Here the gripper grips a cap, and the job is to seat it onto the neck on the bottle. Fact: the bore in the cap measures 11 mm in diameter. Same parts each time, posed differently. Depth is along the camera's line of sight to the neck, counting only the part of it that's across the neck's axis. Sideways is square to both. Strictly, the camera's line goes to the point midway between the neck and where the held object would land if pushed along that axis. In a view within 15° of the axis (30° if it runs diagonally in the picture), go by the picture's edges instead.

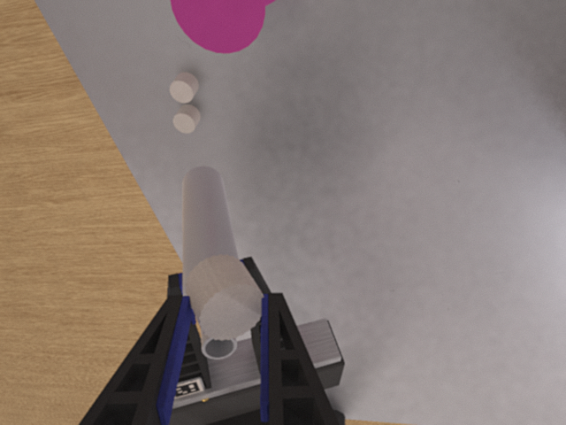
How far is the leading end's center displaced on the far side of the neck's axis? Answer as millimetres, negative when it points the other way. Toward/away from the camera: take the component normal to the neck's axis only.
-27.1

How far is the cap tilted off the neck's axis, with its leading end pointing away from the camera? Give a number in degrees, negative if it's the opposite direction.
1.0

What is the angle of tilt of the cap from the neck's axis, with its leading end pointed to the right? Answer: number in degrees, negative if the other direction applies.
-13.5

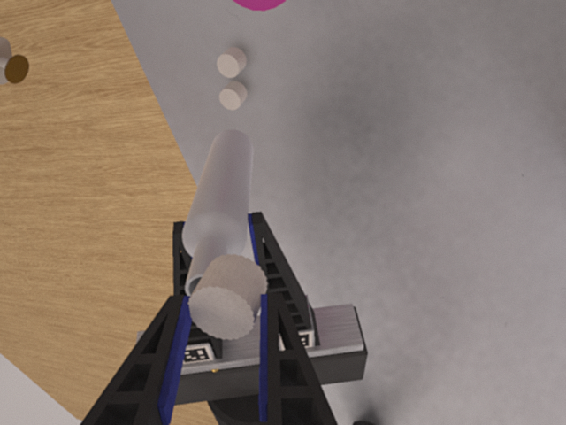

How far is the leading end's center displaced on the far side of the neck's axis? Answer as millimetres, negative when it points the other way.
-7.6

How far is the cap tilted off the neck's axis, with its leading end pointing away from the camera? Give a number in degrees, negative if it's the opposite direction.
-2.9

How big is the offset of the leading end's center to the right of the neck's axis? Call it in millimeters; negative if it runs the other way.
8.4

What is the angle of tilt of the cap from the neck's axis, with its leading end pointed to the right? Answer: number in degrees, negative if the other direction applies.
13.0

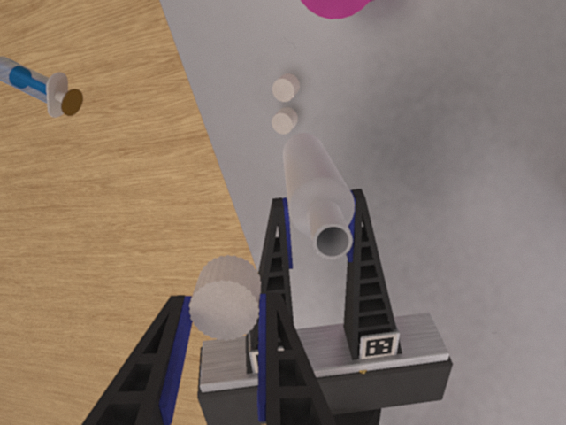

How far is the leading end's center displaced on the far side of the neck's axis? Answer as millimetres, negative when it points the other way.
9.9

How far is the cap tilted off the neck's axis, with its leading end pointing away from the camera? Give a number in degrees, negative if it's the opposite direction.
0.0

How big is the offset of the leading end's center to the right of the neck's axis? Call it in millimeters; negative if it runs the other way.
-27.8

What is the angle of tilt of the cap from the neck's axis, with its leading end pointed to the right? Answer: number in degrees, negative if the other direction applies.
0.0

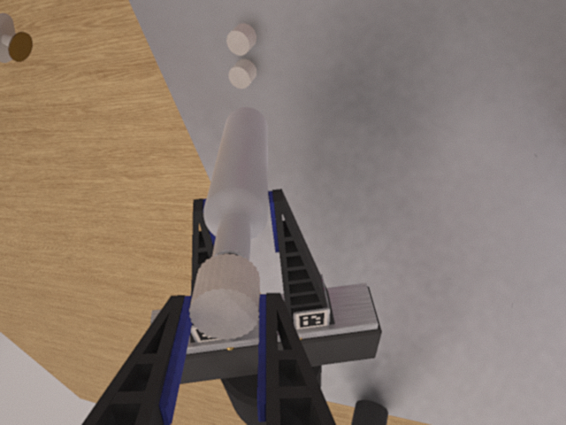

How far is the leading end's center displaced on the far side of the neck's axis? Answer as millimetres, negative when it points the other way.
0.0

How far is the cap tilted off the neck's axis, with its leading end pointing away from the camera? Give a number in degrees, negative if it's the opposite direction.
0.0

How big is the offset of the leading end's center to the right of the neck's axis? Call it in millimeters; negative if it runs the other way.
0.0

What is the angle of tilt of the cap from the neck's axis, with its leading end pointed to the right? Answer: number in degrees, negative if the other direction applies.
0.0

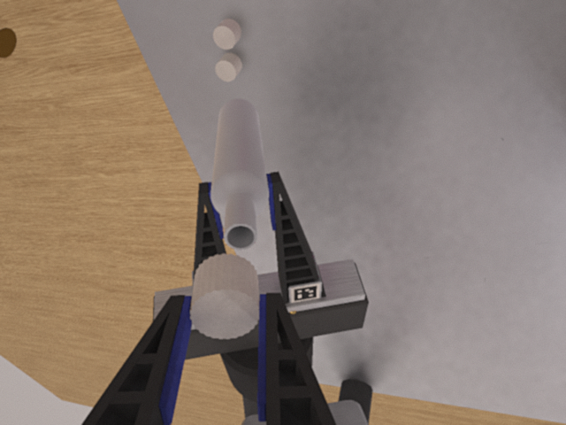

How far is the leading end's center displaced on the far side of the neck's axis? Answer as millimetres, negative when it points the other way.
-2.9

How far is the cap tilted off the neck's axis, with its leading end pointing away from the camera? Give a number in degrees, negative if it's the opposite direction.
-0.1

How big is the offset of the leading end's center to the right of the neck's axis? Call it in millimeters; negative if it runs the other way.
-4.0

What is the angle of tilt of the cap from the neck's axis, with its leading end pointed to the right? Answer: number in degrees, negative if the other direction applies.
0.0

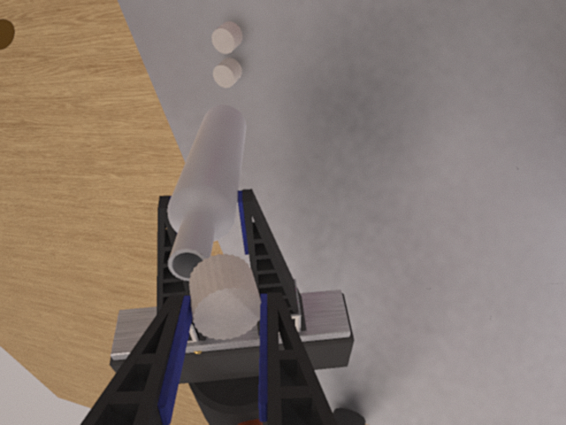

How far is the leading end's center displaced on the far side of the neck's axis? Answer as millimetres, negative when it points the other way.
1.1

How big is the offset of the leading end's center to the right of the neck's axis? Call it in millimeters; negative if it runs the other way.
9.1

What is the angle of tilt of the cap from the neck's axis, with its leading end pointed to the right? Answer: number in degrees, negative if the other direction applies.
-12.4

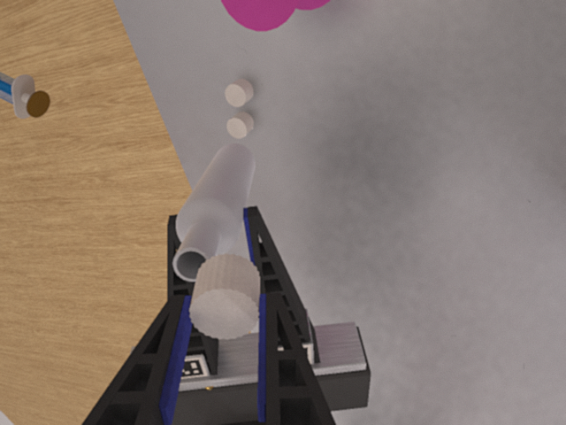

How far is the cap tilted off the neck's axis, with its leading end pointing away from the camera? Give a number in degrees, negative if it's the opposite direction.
-8.9

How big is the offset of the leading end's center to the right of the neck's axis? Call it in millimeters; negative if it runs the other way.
10.4

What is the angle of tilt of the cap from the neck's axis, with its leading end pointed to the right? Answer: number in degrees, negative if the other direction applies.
-5.0

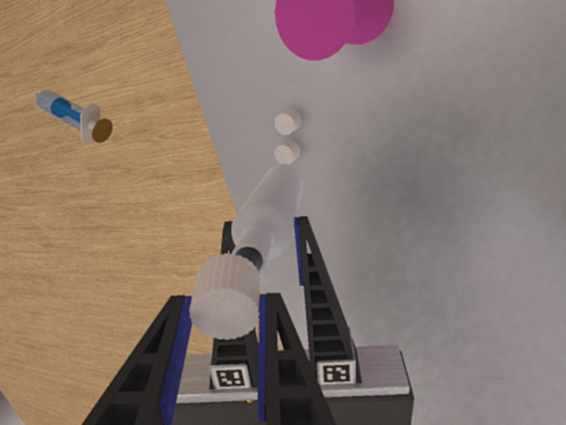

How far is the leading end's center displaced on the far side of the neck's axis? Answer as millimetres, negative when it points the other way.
2.0

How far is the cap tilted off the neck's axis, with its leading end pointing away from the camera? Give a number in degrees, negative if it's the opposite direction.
-11.0

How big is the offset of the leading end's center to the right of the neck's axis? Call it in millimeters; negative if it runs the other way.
-2.7

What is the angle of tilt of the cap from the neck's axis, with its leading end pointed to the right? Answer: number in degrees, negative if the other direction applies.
-13.1
